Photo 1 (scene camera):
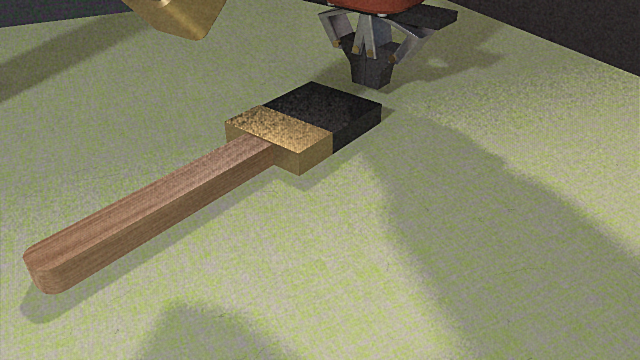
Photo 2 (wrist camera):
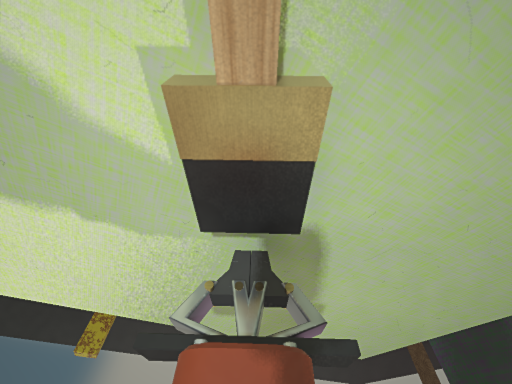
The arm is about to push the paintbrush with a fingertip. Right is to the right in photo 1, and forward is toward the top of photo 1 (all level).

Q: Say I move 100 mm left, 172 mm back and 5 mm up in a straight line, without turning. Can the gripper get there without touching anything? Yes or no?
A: No
